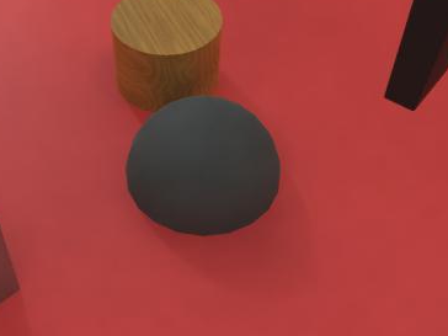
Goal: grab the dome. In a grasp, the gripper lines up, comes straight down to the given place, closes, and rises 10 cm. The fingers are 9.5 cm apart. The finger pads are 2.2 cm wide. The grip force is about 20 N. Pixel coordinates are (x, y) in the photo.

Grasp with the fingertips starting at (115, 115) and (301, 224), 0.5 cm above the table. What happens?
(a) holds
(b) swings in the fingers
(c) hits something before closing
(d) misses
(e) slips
a
